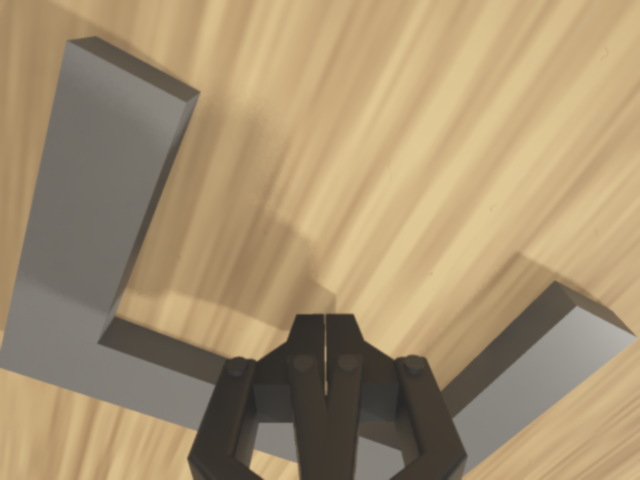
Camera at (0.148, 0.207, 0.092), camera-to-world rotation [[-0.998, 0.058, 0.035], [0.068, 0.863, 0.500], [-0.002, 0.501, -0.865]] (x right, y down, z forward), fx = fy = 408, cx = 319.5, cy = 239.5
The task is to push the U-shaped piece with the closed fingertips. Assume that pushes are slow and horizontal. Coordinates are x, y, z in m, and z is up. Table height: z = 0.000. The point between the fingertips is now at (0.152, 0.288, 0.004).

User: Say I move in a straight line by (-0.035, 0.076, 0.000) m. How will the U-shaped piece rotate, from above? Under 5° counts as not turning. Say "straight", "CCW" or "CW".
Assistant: CW
